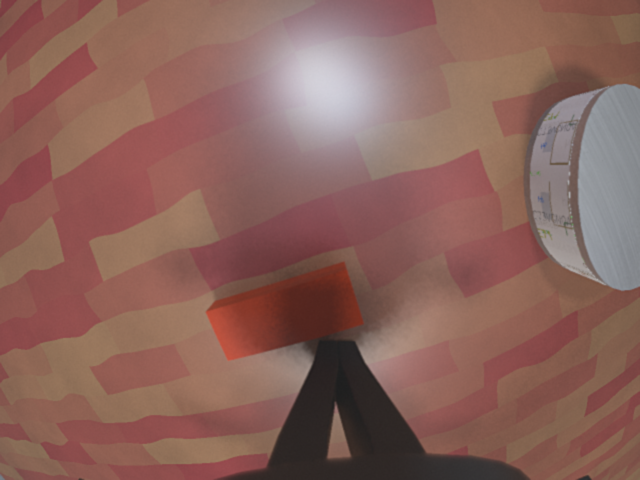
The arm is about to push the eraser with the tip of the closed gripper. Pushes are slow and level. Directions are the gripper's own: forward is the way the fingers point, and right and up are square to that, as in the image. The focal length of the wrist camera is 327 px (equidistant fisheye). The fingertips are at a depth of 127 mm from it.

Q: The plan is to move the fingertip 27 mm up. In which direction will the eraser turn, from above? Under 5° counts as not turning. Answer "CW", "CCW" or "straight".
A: CCW

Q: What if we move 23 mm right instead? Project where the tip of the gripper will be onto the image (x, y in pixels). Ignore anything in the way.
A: (391, 362)
